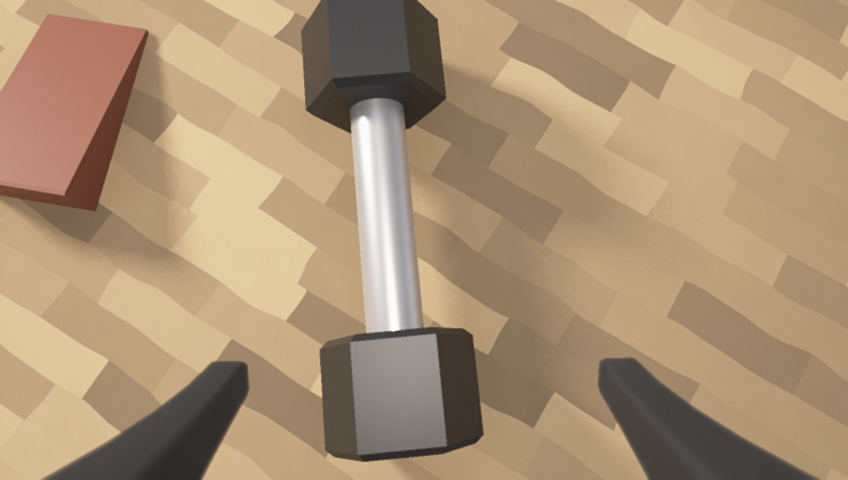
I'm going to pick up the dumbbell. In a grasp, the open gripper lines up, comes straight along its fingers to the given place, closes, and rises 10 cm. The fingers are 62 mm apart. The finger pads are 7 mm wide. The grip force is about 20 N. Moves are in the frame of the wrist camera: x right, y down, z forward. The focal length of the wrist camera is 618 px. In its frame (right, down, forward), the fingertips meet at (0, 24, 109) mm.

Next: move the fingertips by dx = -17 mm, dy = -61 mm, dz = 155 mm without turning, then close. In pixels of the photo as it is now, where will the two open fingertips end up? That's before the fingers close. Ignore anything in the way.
(312, 155) and (457, 154)

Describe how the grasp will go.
It slips out of the fingers as they lift.

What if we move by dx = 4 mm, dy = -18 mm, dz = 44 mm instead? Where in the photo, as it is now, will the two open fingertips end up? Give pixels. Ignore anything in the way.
(315, 263) and (566, 261)
